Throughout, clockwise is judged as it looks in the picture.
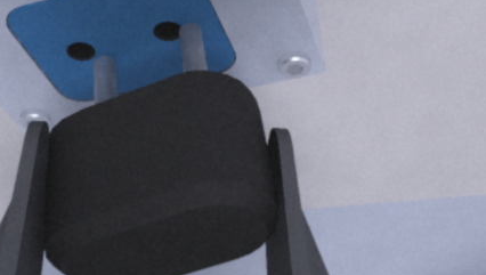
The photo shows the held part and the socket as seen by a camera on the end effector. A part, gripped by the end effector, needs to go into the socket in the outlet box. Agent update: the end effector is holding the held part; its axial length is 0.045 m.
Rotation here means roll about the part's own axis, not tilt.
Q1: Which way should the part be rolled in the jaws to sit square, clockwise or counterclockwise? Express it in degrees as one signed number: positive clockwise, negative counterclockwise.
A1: 27

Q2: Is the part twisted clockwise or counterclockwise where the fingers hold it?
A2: counterclockwise
